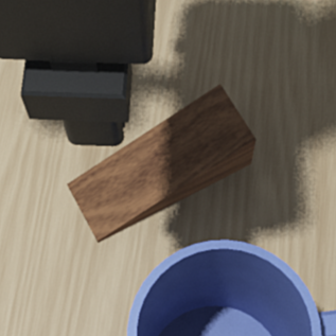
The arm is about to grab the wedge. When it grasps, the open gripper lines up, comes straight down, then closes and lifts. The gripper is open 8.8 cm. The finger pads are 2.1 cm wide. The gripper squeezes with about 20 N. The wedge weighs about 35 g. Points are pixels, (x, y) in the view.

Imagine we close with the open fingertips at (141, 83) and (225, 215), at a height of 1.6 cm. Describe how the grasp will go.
It's held firmly, and lifts cleanly.
